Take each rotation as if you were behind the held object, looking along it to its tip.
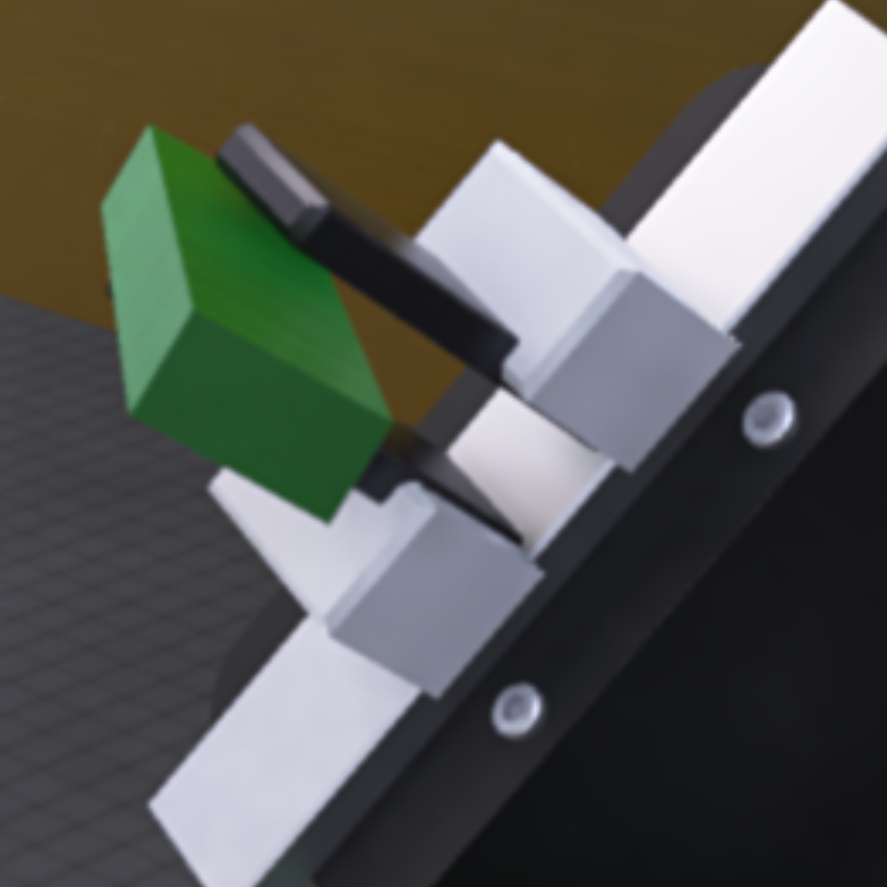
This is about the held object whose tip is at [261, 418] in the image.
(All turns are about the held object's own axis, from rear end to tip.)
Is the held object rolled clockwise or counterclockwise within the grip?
Clockwise
